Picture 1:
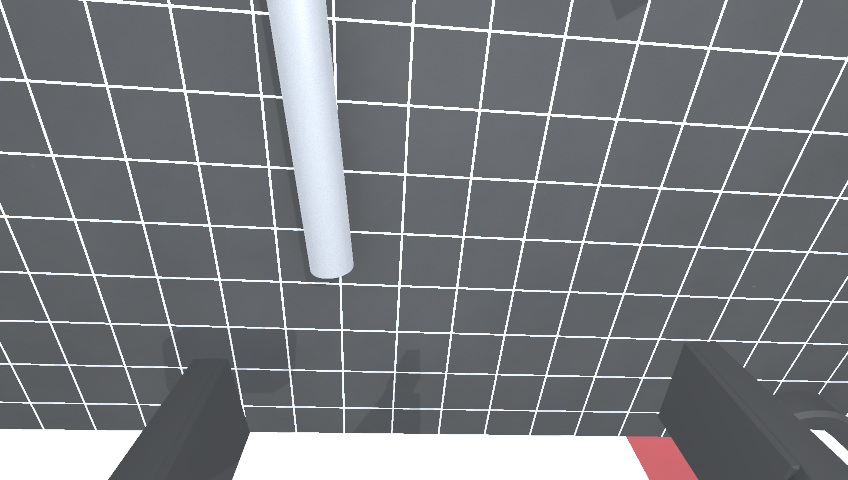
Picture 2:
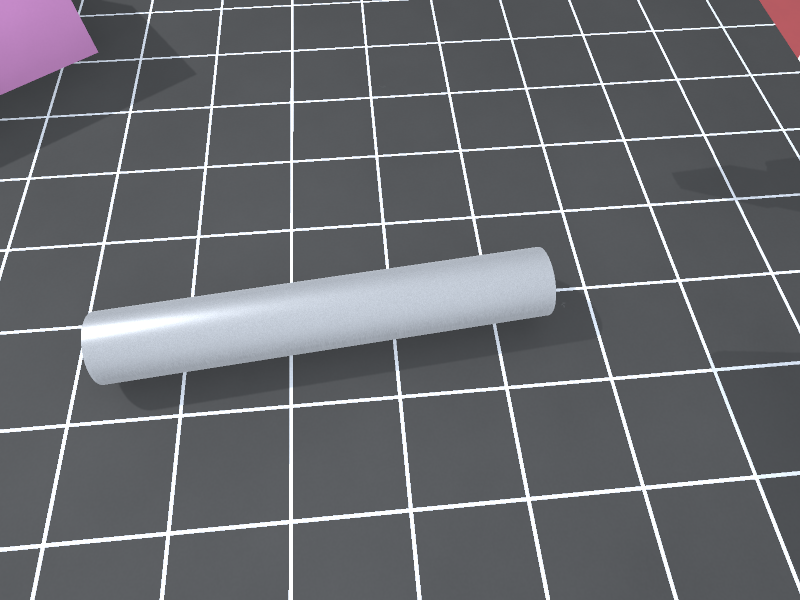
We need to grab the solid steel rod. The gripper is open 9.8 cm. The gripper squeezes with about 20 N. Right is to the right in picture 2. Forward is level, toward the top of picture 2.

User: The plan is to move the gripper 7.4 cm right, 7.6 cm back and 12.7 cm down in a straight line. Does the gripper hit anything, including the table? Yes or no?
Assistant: No
